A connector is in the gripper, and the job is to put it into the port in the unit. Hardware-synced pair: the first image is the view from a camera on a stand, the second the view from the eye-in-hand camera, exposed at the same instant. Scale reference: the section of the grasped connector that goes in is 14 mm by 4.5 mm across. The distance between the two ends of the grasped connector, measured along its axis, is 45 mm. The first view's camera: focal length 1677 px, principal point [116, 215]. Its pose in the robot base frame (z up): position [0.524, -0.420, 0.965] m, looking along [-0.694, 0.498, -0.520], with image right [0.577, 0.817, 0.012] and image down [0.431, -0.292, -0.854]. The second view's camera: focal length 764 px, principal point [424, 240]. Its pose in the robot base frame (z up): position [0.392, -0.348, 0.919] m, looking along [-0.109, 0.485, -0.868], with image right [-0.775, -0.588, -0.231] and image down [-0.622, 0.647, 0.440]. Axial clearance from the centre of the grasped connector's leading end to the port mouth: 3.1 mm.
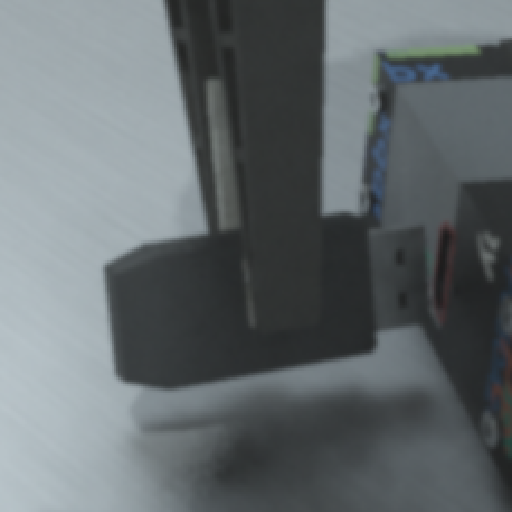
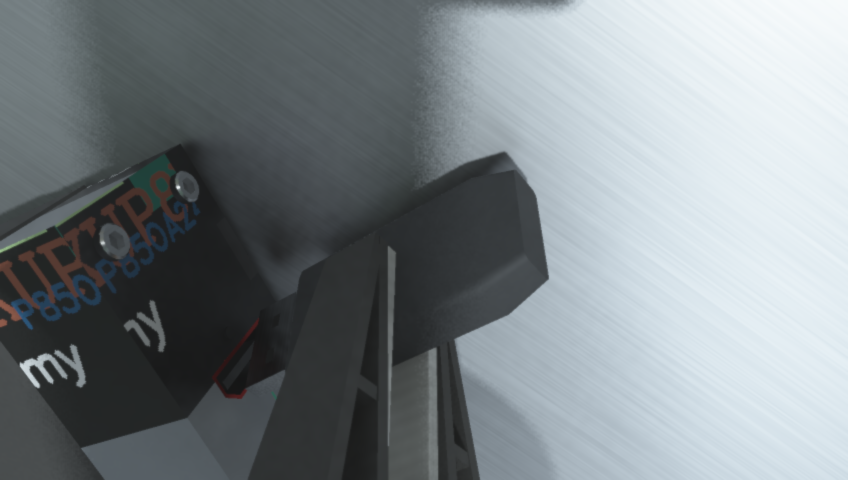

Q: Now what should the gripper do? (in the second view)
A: Tilt the connector's tail end 7° down in the image and 3° away from the camera, pivoting on its tip. Twist it 22° clockwise, as seen from its tail end. Then slide it straight in.
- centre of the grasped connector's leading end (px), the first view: [421, 271]
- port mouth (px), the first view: [442, 269]
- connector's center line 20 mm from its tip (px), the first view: [290, 293]
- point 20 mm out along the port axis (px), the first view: [305, 279]
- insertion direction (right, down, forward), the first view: [0.99, -0.07, 0.14]
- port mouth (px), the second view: [246, 361]
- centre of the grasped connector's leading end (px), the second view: [262, 356]
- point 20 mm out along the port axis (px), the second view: [360, 326]
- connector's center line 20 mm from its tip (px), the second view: [368, 303]
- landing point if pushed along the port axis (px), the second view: [246, 361]
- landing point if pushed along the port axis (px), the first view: [442, 269]
